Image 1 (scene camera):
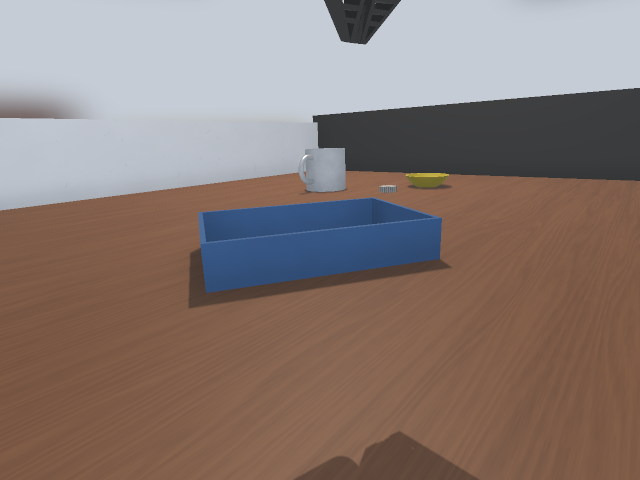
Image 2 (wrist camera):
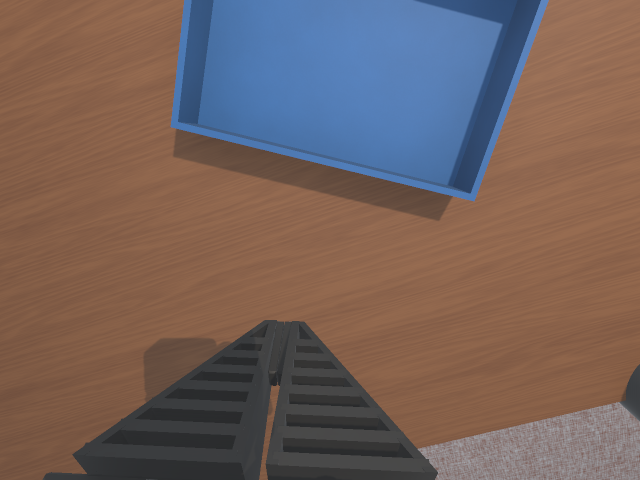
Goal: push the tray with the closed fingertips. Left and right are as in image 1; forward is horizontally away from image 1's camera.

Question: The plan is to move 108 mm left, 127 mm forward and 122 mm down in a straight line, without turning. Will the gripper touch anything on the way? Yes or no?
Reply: No
